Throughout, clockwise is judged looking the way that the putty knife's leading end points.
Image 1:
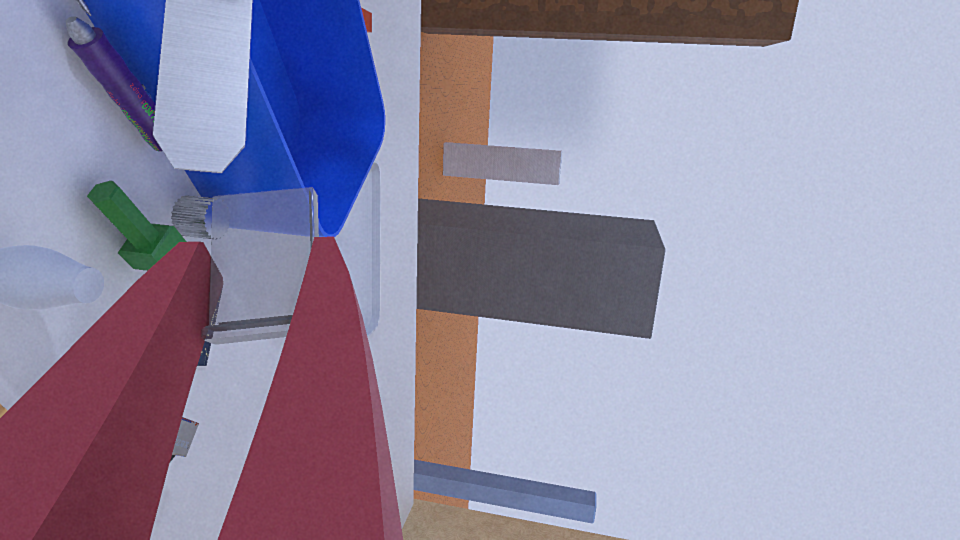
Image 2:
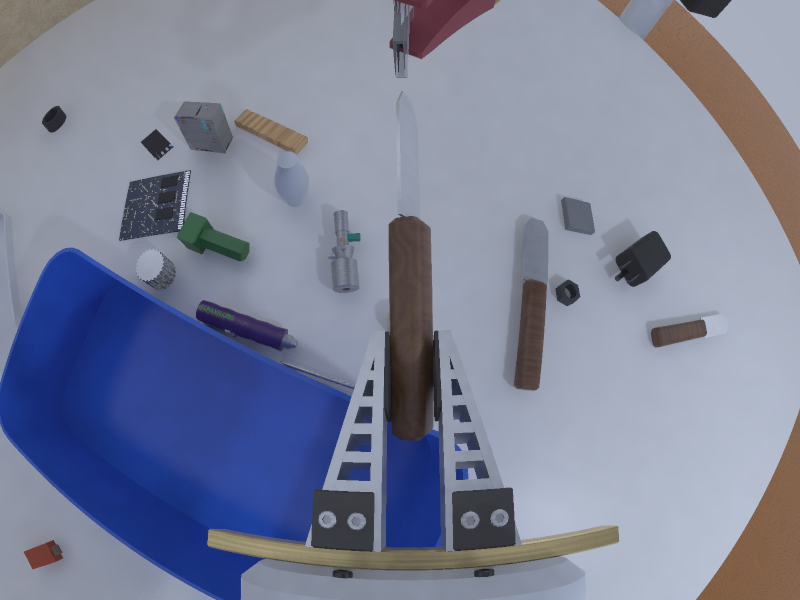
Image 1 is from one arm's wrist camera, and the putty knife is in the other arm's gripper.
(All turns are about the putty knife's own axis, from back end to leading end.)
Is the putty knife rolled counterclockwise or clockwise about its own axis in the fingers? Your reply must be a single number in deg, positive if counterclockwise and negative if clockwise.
19.6
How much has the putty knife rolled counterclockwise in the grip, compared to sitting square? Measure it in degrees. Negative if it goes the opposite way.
19.6
